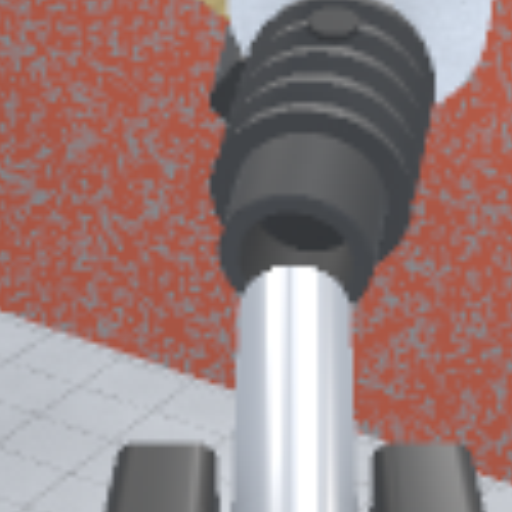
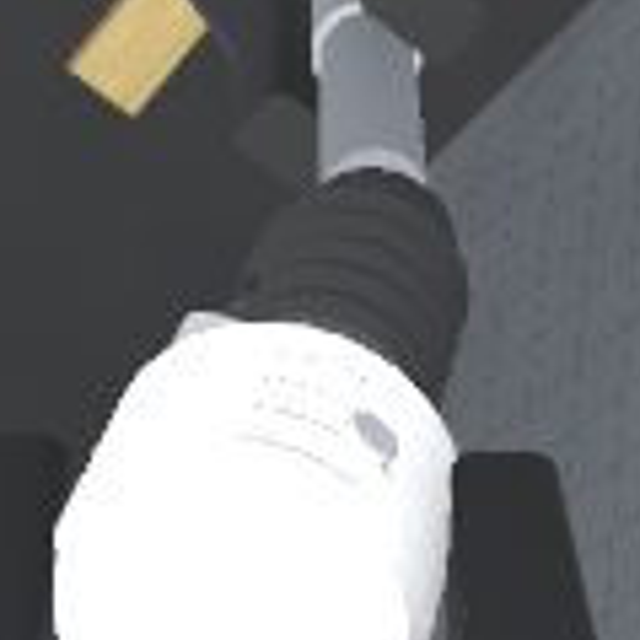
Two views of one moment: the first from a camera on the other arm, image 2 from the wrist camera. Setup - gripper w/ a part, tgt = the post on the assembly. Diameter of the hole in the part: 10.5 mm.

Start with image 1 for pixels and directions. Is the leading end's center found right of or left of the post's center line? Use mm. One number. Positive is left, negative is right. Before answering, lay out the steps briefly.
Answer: Leading end at (295, 260), post at (294, 313)
Gap along the axis ≈ 9.2 mm
Pushed straight on, it lands at (295, 314)
Its miss has a component of 0.7 px right
Scale that way ≈ 11.55 px/mm
Offset = 0.7 / 11.55 = 0.1 mm
Answer: -0.1

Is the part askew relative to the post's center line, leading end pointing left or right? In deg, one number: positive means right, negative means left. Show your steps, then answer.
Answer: Leading end at (295, 260)
30 mm back along its center line: (341, 77)
If it were straight, that would be at (295, 107)
The difference has a component of 45.6 px right
At about 10.11 px/mm, that's 45.6 / 10.11 = 4.5 mm
Its tail end leans asin(4.5 / 30) = 9° that way, so its leading end points left
Answer: -9

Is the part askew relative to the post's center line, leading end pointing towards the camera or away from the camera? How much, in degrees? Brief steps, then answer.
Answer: Leading end at (295, 260)
30 mm back along its center line: (341, 77)
If it were straight, that would be at (295, 107)
The difference has a component of 32.3 px towards the camera
At about 9.1 px/mm, that's 32.3 / 9.1 = 3.5 mm
Its tail end leans asin(3.5 / 30) = 7° that way, so its leading end points away from the camera
Answer: 7° away
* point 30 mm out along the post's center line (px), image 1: (294, 150)
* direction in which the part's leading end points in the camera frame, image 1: [-0.15, 0.64, -0.75]
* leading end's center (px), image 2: (377, 239)
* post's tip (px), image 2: (375, 198)
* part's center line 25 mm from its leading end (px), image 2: (325, 374)
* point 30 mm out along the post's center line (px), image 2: (382, 340)
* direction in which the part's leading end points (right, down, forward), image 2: [0.21, -0.47, 0.86]
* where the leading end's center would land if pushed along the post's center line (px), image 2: (375, 199)
